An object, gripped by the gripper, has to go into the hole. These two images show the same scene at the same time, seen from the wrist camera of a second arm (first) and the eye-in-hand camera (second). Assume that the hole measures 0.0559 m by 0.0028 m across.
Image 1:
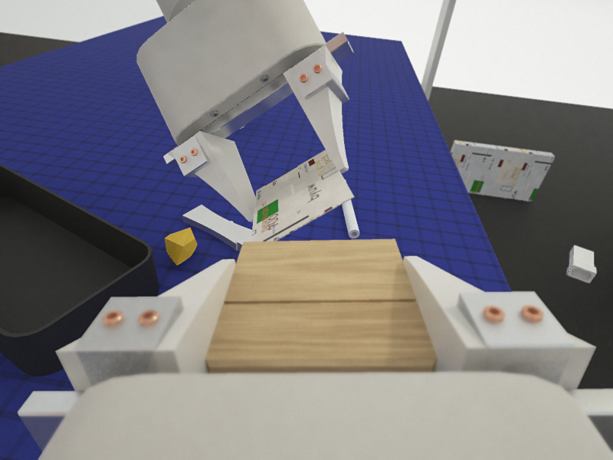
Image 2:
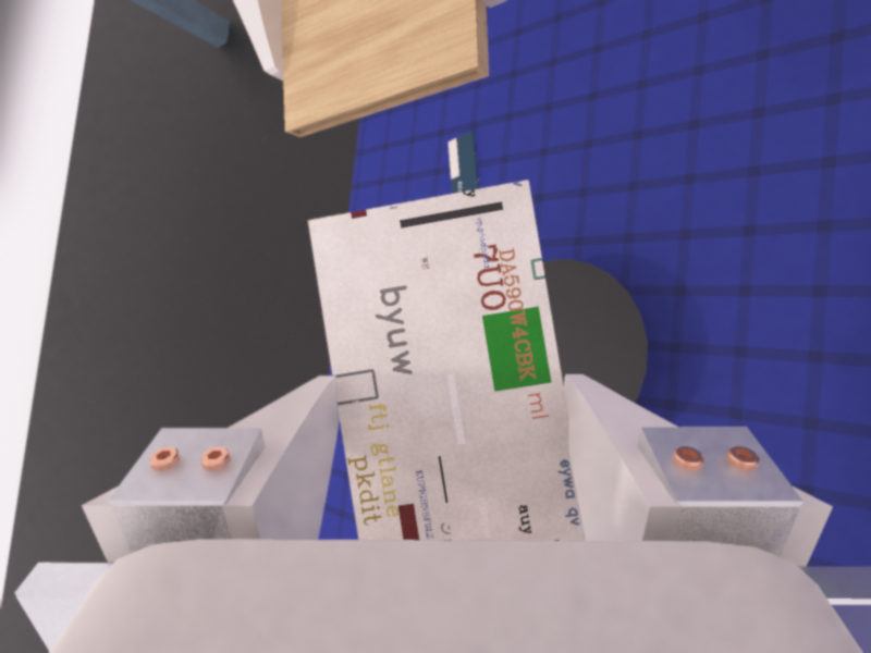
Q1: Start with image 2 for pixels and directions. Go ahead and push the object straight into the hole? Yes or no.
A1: No. Swing the object's rear end 7° left, pivoting on its tip. Turn it 28° counterclockwise, as seen from its rear end. Move the object 8.8 mm left and 1.4 mm away from the camera. Then slide it straight in.
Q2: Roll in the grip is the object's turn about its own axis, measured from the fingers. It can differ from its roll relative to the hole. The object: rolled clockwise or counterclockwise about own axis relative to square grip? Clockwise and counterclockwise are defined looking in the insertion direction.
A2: Counterclockwise
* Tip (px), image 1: (300, 226)
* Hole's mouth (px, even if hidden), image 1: (318, 246)
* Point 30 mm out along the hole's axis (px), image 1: (318, 211)
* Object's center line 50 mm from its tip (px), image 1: (294, 188)
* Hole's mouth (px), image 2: (376, 106)
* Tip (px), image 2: (416, 200)
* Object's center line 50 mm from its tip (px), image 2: (450, 405)
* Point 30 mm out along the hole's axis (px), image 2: (381, 229)
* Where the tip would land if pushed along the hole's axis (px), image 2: (412, 103)
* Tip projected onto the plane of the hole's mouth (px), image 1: (298, 255)
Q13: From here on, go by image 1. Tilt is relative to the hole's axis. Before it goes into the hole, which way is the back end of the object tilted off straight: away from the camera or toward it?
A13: The back end is tilted 4° away from the camera.
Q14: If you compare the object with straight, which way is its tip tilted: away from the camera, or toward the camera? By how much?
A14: Toward the camera, 4 degrees
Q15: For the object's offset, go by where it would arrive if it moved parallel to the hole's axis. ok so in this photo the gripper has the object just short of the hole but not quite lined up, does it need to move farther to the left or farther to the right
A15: farther to the right
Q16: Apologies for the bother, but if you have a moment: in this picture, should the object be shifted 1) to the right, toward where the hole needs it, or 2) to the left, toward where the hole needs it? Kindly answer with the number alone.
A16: 1
